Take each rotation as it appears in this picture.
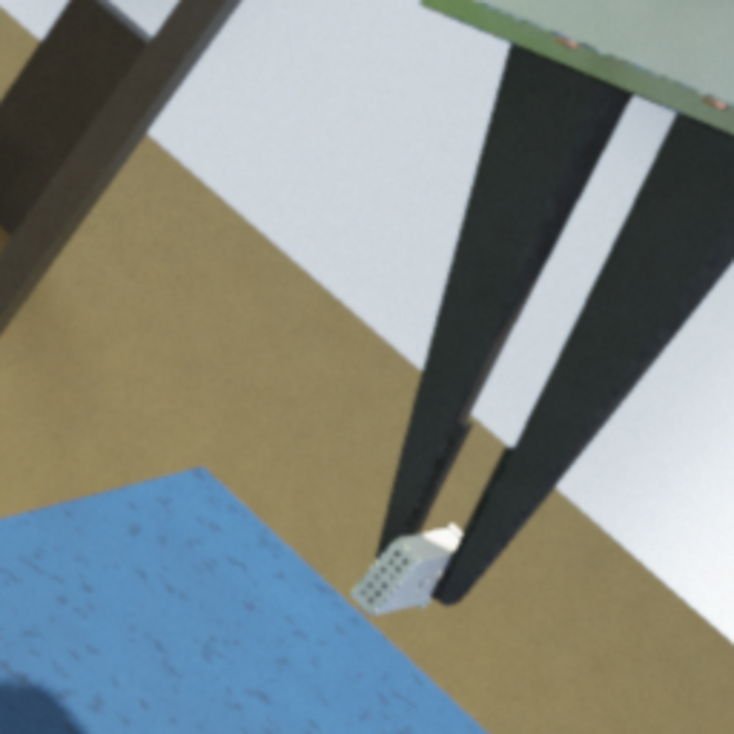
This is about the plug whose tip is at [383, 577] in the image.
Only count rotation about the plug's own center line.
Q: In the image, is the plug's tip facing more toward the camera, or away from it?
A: toward
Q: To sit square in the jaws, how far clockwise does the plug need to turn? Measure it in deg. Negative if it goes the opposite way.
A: -14.1
